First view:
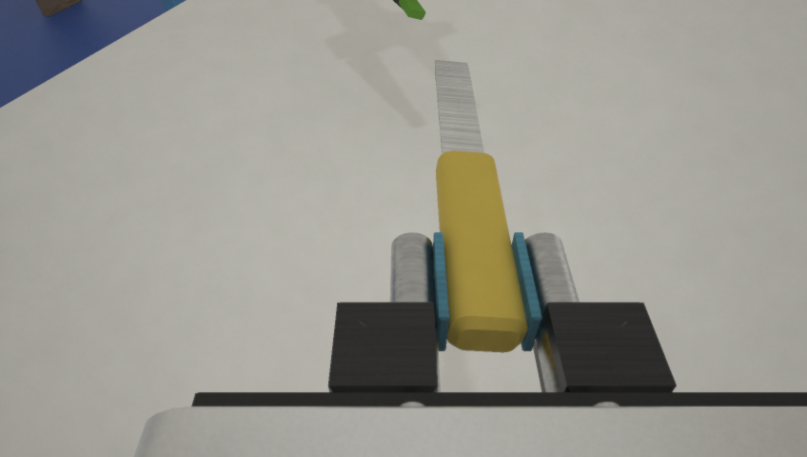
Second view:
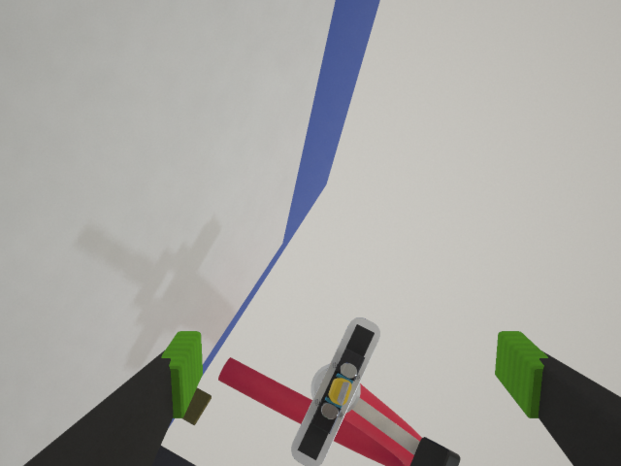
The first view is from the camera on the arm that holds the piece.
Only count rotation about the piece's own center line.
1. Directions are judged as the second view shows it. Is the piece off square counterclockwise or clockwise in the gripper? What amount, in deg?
Counterclockwise, 6°

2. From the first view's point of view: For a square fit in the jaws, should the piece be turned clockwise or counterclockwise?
Counterclockwise
